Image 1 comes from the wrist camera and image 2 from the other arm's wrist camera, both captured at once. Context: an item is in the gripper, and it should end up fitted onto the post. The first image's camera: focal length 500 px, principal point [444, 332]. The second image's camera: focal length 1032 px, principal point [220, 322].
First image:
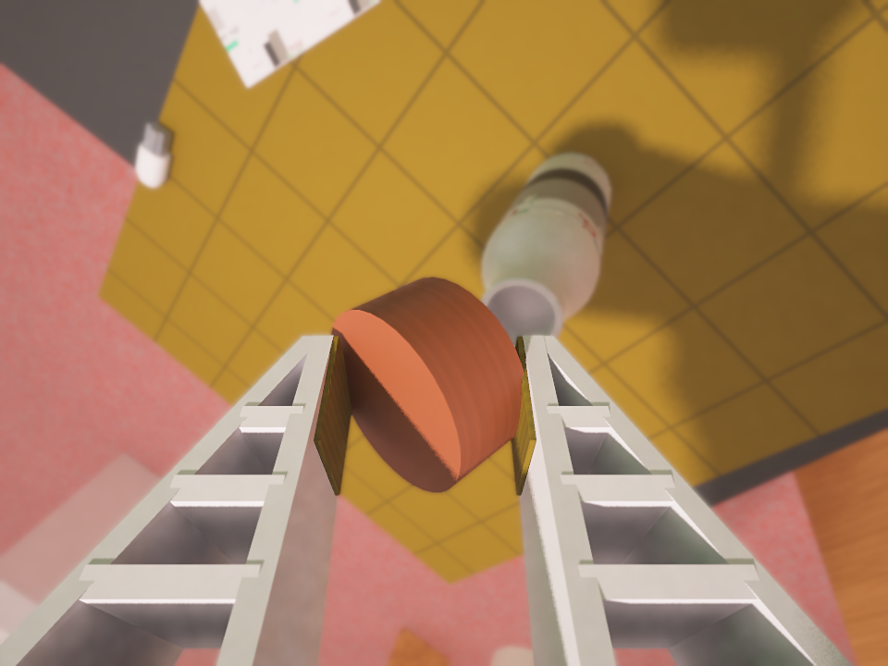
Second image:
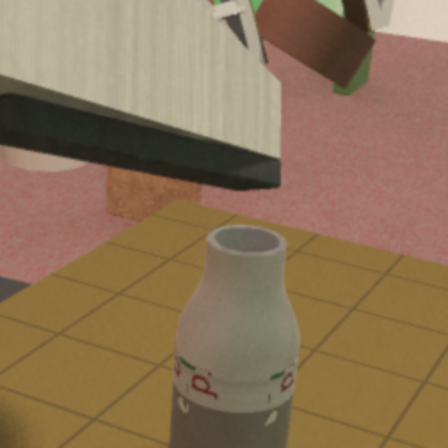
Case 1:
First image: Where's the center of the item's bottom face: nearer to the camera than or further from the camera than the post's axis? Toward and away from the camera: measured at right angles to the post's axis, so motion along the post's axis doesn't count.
Nearer

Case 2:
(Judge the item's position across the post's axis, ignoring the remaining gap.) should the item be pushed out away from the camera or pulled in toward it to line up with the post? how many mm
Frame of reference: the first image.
pushed out away from the camera, 24.6 mm

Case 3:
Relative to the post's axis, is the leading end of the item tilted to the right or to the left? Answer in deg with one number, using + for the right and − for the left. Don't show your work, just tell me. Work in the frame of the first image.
26

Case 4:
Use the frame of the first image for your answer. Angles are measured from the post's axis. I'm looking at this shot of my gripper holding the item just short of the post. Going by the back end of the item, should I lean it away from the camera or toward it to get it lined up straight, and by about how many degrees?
Toward the camera, 10°
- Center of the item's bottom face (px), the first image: [456, 363]
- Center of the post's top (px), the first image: [519, 317]
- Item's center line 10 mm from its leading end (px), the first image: [410, 390]
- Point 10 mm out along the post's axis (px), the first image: [513, 334]
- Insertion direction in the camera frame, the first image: [0.31, -0.51, 0.80]
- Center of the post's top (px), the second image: [247, 239]
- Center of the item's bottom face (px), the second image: [296, 58]
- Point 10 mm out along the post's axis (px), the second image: [249, 209]
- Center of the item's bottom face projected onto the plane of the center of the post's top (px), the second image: [273, 273]
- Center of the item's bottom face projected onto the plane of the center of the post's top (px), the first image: [524, 232]

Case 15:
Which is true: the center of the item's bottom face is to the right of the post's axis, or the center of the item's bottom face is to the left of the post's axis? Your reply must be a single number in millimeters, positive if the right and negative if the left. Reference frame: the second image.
8.8

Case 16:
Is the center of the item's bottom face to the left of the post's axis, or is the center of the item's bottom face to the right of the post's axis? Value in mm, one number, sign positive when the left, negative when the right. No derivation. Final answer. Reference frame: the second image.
-8.8
